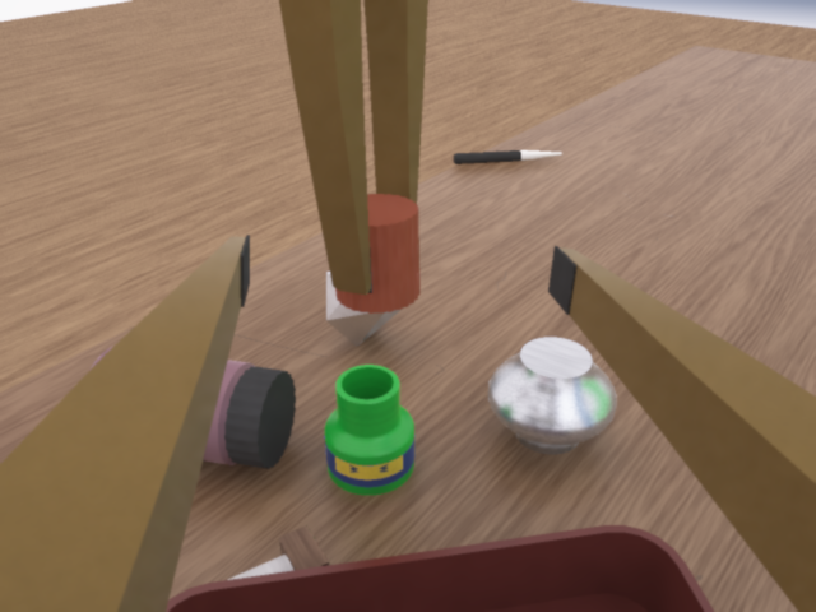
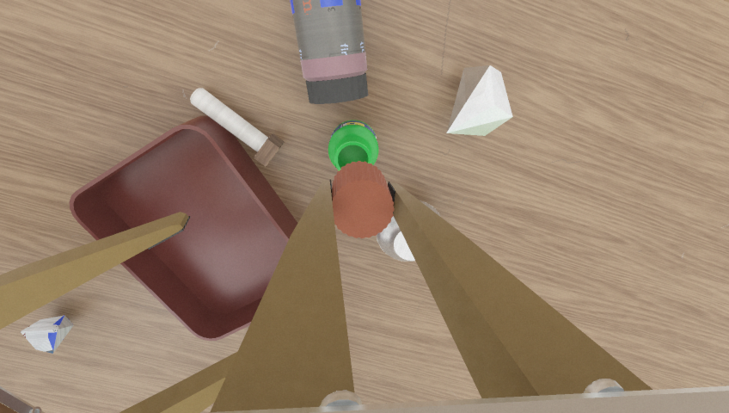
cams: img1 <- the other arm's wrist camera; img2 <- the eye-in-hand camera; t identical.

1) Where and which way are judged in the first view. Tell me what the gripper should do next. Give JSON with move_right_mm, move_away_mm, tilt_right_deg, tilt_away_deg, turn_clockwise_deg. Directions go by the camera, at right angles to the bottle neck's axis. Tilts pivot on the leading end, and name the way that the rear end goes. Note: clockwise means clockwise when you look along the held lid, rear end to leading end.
{"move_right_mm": -4.6, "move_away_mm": -1.8, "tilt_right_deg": 1, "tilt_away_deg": -3, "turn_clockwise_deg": 0}
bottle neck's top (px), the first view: (367, 382)
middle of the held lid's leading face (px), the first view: (378, 292)
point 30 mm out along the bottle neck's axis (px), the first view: (364, 308)
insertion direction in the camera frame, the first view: [0.00, 0.86, 0.52]
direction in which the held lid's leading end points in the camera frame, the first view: [0.02, 0.88, 0.47]
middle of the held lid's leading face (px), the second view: (359, 187)
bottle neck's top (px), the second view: (353, 160)
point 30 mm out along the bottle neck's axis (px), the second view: (352, 177)
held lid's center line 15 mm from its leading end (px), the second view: (360, 198)
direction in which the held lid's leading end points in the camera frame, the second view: [-0.05, -0.38, 0.92]
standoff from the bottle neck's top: 34.4 mm
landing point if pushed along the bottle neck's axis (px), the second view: (359, 165)
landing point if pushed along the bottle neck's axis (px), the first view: (380, 379)
